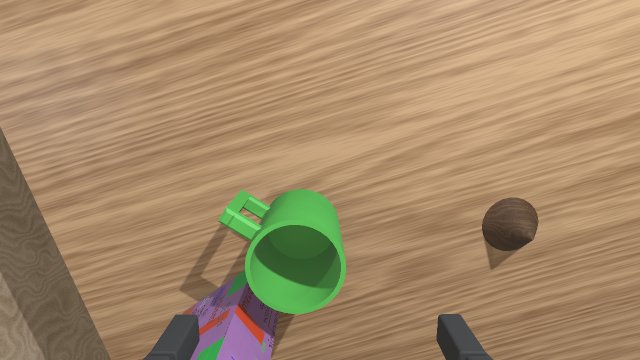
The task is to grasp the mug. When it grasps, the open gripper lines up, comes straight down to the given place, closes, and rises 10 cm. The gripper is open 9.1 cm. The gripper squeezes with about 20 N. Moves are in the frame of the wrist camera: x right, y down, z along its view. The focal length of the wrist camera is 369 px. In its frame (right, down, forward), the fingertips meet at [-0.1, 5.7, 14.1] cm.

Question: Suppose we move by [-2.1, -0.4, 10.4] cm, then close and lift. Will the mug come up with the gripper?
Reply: No.

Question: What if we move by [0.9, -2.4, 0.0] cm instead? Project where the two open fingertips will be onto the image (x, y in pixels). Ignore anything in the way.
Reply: [223, 265] and [461, 265]

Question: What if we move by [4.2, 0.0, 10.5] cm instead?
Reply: [313, 264] and [449, 264]

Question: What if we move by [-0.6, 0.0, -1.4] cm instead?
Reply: [170, 343] and [433, 343]

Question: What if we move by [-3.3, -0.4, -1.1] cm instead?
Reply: [94, 328] and [352, 328]

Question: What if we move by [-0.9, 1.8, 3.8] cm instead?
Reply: [206, 334] and [393, 334]

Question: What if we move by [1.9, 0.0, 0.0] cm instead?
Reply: [248, 327] and [485, 327]
